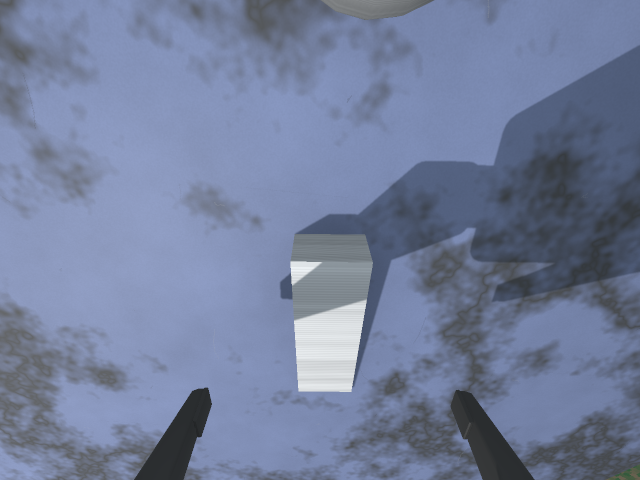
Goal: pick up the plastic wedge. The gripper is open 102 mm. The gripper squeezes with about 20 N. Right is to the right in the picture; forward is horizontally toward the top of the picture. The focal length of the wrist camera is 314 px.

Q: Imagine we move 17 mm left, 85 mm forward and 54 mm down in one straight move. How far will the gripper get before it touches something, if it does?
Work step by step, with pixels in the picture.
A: Path of the gripper's tip: (331, 396) to (293, 161)
Height above the table: 48 mm to -7 mm
After 90 mm, a finger hits the table at (417, 178).
Answer: About 90 mm
